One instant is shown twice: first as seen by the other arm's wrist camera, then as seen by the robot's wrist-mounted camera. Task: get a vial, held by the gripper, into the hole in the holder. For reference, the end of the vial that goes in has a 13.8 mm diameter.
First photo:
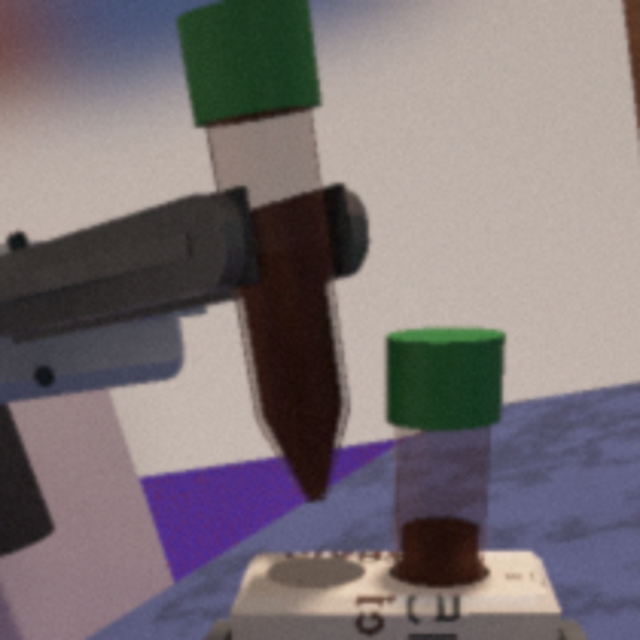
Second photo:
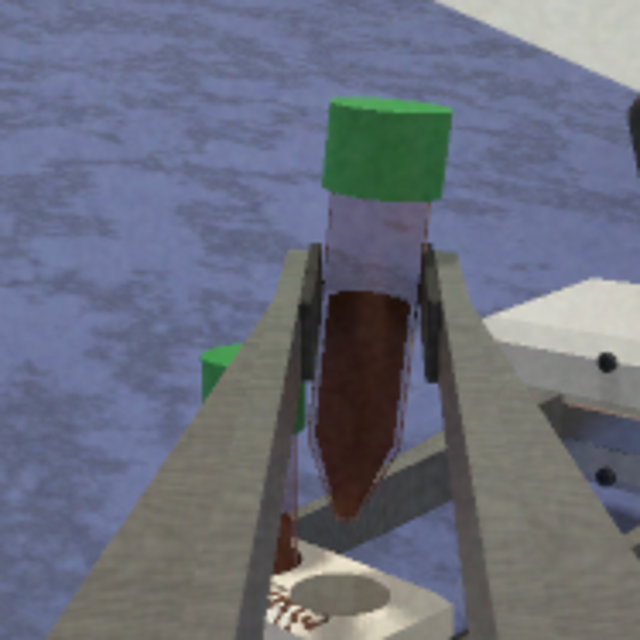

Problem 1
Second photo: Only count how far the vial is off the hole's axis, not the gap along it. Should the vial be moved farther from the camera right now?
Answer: No
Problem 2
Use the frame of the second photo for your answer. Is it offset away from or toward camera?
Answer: Away
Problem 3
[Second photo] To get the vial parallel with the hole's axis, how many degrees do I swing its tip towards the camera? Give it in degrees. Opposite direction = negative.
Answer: 5
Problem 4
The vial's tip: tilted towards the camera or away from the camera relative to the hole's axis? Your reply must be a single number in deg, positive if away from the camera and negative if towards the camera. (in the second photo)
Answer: 5
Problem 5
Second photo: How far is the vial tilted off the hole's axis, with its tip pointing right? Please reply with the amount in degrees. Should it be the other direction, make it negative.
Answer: -5
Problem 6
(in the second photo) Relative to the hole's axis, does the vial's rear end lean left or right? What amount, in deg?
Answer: 5° right
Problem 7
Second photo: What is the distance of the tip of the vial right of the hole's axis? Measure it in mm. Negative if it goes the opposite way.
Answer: 0.8
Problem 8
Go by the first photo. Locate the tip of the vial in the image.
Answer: (316, 499)
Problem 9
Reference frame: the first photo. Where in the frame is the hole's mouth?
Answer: (315, 571)
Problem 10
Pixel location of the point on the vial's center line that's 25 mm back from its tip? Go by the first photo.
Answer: (289, 322)
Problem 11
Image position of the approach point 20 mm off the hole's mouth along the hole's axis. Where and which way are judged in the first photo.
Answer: (312, 441)
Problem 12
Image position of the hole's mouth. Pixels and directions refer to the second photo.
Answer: (339, 593)
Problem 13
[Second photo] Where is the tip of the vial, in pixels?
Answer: (345, 518)
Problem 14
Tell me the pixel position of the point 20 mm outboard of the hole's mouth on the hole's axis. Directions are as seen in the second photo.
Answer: (340, 469)
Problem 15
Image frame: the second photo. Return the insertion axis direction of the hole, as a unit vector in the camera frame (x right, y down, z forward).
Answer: [0.02, 0.97, 0.24]
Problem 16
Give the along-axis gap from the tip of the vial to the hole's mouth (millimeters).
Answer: 11.7
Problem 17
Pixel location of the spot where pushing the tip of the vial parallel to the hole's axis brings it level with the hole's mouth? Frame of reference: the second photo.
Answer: (344, 589)
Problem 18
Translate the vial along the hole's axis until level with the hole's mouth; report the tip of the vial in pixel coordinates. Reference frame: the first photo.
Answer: (318, 574)
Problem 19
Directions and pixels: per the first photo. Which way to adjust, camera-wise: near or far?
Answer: Far.
